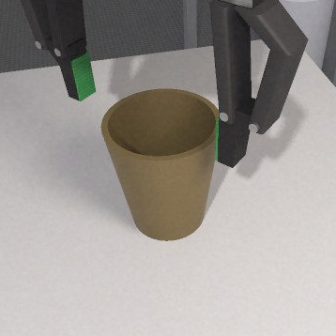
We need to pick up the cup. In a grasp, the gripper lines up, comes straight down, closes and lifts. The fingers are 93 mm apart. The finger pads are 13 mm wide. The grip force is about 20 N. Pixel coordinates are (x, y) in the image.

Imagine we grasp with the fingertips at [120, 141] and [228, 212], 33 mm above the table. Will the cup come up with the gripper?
Yes
